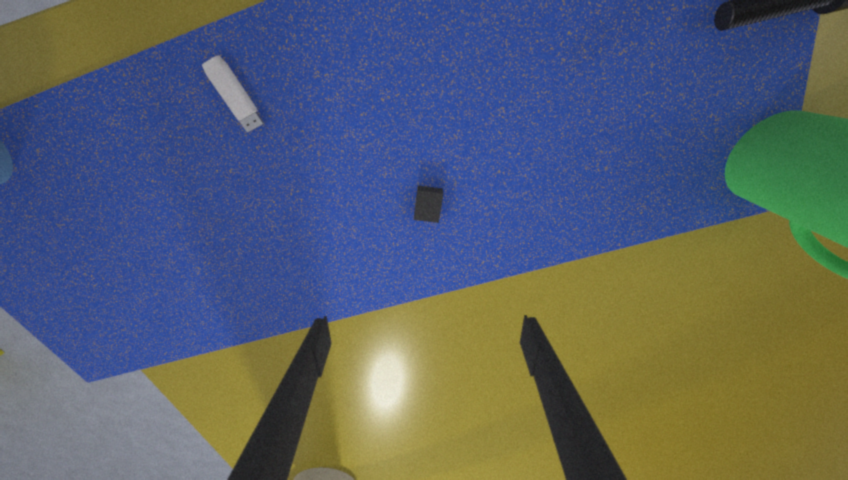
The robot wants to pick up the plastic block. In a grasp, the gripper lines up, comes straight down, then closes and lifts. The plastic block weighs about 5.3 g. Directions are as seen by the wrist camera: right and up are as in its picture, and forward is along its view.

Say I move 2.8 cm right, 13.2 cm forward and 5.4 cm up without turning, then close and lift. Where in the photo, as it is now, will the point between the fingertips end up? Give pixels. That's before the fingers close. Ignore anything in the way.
(458, 223)

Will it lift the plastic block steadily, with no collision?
No.

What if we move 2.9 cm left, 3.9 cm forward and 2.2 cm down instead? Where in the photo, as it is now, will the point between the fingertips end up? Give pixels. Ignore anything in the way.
(372, 350)

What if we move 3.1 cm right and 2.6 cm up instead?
(494, 271)
